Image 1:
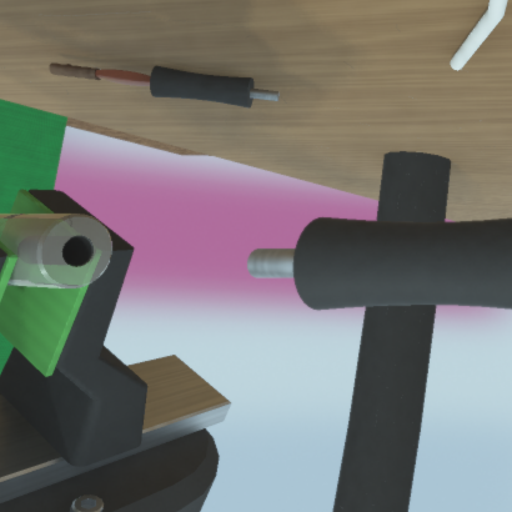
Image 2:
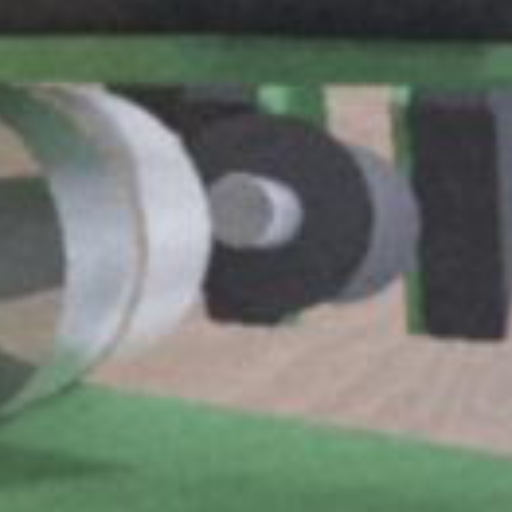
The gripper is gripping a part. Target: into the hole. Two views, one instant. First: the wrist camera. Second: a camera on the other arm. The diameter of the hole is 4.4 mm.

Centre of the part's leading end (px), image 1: x=257, y=263
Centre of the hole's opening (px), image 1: x=78, y=251
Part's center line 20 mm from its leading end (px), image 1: x=391, y=263
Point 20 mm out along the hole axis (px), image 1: x=178, y=254
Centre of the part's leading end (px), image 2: x=238, y=210
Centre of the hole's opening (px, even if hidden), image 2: x=65, y=227
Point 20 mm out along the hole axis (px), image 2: x=169, y=209
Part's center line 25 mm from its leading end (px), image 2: x=297, y=218
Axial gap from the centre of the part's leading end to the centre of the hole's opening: 33.4 mm
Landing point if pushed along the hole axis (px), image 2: x=89, y=241
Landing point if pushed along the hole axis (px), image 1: x=81, y=257
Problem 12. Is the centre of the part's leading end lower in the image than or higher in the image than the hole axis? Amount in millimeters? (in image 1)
0.9 mm lower
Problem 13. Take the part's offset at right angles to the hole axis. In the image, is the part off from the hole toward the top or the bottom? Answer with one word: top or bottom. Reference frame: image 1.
bottom
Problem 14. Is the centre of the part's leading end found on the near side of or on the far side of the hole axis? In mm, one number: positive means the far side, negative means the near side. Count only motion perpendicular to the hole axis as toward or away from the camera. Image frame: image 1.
0.6
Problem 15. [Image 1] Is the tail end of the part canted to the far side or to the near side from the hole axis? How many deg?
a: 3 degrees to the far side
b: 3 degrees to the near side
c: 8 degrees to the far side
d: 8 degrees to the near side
a
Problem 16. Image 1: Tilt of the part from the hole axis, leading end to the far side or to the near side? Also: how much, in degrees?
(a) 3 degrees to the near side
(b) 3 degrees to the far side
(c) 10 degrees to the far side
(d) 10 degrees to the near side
a
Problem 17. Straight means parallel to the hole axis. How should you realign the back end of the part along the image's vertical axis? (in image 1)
Tilt it down
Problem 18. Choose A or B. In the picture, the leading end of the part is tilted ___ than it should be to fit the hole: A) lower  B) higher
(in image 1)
A
